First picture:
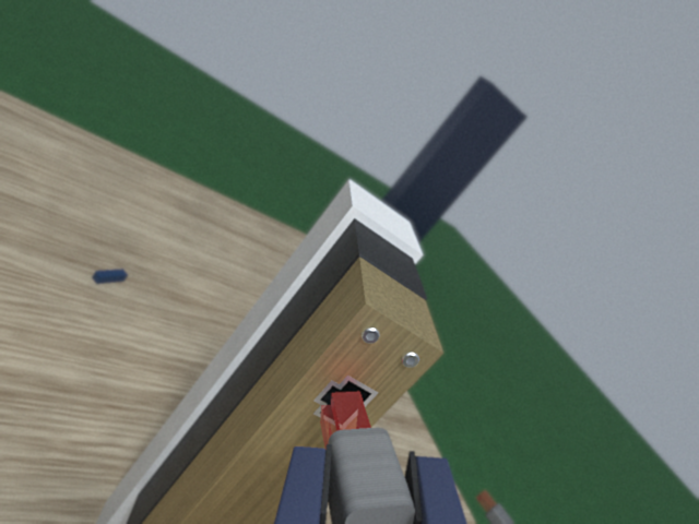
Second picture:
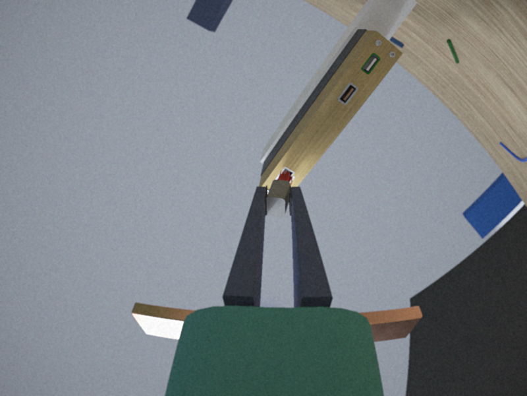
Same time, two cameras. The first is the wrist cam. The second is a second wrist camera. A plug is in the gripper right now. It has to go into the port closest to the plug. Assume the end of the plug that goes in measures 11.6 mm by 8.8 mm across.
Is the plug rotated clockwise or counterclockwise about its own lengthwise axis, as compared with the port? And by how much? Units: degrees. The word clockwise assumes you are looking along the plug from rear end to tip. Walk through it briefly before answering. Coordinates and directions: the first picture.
Across its tip, its midline runs from (325, 413) to (362, 410)
Matched to the port, that would run from (328, 404) to (358, 419)
So it's rolled about 32° counterclockwise
Final answer: 32° counterclockwise
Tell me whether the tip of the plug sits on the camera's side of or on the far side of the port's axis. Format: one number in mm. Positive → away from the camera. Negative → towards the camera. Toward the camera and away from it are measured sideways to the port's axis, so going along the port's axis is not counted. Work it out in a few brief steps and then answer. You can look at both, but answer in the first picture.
The first picture: tip at (343, 412), port at (345, 403)
The second picture: tip at (285, 177), port at (284, 176)
Let g be the gap along the axis, d the offset away from the first picture's camera, and s the offset to the right in the first picture
s ≈ -0.5 mm
In the first picture it looks 2.0 mm out along the axis: 0.66 g + 0.75 d = 2.0
In the second picture it looks 0.7 mm out along the axis: 0.52 g - 0.84 d + 0.13 s = 0.7
Solving: g = 2.4 mm, d = 0.6 mm
Final answer: 0.6
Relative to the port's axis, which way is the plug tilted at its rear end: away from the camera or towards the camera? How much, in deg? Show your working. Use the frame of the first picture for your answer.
If it were straight, the plug would be seen about 42° from end-on
It's seen about 40° from end-on
Its rear end leans 42 - 40 = 2° towards the camera, so its tip points away from the camera
Final answer: 2° towards
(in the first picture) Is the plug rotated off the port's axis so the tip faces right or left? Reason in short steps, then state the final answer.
Tip at (343, 412)
20 mm back along its center line: (361, 478)
If it were straight, that would be at (346, 483)
The difference has a component of 14.8 px right
At about 5.06 px/mm, that's 14.8 / 5.06 = 2.9 mm
Its rear end leans asin(2.9 / 20) = 8° that way, so its tip points left
Final answer: Left
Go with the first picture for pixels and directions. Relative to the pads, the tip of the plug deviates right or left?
Left
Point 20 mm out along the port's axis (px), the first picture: (348, 471)
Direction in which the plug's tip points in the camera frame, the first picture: [-0.18, -0.38, 0.91]
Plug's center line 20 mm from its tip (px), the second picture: (280, 193)
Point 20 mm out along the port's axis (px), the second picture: (283, 191)
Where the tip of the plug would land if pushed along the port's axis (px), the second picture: (285, 175)
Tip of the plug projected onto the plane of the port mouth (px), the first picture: (343, 405)
